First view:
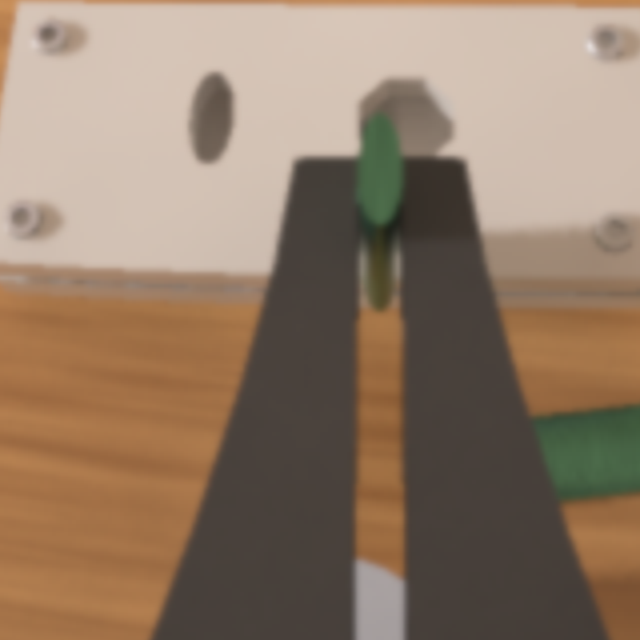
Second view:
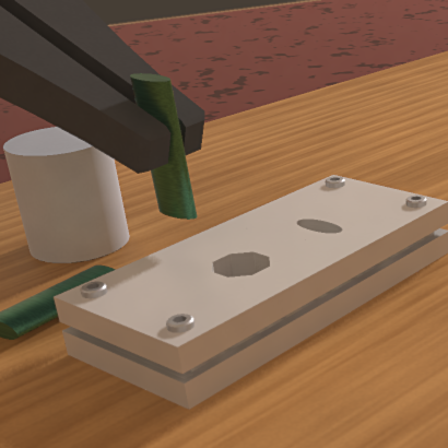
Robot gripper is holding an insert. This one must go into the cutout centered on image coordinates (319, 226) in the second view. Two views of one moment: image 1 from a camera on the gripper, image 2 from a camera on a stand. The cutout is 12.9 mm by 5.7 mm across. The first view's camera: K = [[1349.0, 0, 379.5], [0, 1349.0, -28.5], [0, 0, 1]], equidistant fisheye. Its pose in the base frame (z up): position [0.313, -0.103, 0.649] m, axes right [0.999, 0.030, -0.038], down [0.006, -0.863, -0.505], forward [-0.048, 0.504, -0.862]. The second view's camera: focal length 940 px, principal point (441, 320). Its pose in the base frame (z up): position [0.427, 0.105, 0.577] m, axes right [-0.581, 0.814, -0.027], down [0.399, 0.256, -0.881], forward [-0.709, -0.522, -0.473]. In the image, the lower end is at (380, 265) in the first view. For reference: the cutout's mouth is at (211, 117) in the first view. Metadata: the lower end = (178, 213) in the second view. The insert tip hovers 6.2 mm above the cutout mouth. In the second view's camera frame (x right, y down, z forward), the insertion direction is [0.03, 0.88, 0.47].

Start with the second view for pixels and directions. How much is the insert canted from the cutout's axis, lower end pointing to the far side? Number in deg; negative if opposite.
1
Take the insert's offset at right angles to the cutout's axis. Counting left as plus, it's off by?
30 mm
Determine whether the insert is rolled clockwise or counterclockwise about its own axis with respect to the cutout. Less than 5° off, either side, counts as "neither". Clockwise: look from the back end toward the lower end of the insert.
neither
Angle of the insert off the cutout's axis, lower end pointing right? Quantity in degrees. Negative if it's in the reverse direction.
2
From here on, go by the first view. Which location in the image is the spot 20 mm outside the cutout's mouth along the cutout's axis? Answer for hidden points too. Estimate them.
(185, 44)
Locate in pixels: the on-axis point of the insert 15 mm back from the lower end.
(379, 221)
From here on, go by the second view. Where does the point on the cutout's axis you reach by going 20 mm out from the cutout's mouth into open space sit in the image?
(311, 140)
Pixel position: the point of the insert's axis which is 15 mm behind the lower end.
(164, 147)
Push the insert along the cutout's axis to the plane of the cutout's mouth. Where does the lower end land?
(182, 239)
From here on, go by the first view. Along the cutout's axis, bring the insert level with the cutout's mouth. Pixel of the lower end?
(381, 281)
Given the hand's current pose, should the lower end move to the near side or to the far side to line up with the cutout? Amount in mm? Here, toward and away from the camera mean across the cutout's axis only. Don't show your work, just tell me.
26 mm to the far side
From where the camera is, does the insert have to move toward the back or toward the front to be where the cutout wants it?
back
